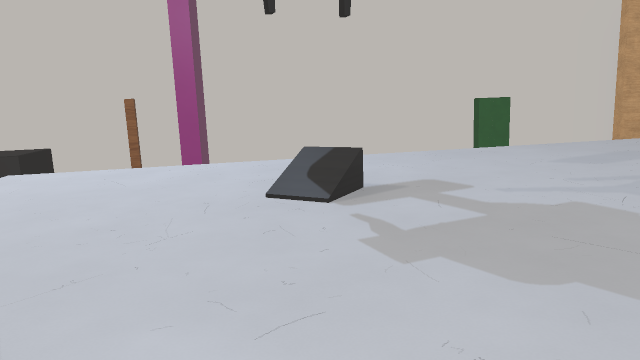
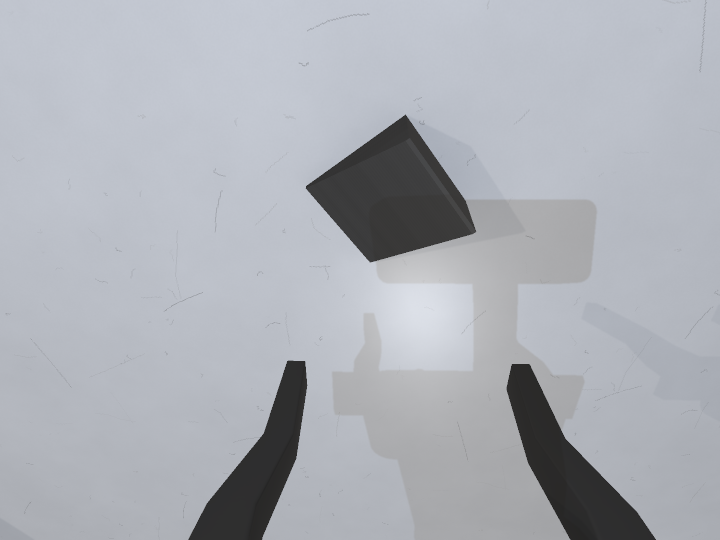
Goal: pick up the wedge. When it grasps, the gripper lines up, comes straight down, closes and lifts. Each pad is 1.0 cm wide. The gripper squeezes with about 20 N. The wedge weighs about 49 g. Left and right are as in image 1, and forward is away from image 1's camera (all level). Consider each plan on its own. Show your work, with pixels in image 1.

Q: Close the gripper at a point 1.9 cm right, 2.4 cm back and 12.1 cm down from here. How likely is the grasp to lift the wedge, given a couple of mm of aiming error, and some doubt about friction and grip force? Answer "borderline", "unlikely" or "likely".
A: Open fingertips: (307, 186) and (374, 178)
Their height above the table: 1.0 cm
Way in: clear.
The fingers overlap it by 0.9 cm from their tips.
They meet a corner or a slope.
That's too steep for friction to hold.
Answer: unlikely

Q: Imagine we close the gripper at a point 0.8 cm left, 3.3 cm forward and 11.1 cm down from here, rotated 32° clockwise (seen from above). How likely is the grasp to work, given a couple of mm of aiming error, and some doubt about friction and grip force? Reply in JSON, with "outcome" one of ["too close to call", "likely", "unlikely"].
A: Open fingertips: (274, 161) and (337, 160)
Their height above the table: 1.9 cm
Way in: clear.
The fingers overlap it by 1.2 cm from their tips.
They only catch its edge, so the first finger pushes it aside.
Answer: {"outcome": "unlikely"}
